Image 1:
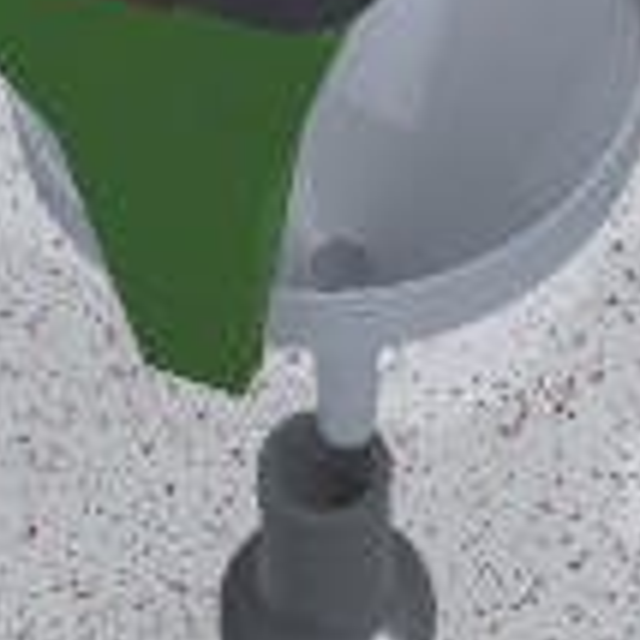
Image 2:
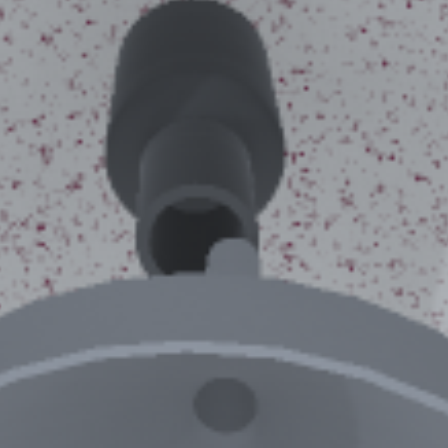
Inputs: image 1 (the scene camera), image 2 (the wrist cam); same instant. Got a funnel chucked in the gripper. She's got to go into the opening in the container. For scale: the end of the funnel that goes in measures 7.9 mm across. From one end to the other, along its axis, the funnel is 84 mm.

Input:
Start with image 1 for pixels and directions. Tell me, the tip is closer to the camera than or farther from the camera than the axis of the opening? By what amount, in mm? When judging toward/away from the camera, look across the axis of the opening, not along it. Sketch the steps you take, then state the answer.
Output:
Image 1: tip at x=347, y=422, opening at x=324, y=466
Image 2: tip at x=233, y=261, opening at x=197, y=242
Let g be the gap along the axis, d the offset away from image 1's camera, and s the offset to the right in image 1
s ≈ 2.7 mm
In image 1 it looks 4.9 mm out along the axis: 0.51 g + 0.86 d = 4.9
In image 2 it looks 2.5 mm out along the axis: 0.39 g - 0.32 d + 0.86 s = 2.5
Solving: g = 3.5 mm, d = 3.7 mm
Answer: 3.7 mm farther
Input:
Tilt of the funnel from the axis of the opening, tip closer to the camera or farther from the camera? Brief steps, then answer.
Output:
If it were straight, the funnel would be seen about 31° from end-on
It's seen about 28° from end-on
Its back end leans 31 - 28 = 3° closer to the camera, so its tip points farther from the camera
Answer: farther
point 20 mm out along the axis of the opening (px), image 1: x=323, y=371
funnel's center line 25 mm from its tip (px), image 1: x=342, y=312
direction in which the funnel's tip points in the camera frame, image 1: [0.04, 0.61, 0.79]
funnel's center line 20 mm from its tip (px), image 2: x=229, y=336
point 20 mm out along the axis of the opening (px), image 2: x=199, y=312
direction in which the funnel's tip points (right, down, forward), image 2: [0.11, -0.35, 0.93]
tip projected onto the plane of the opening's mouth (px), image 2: x=233, y=250
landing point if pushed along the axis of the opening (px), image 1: x=347, y=438
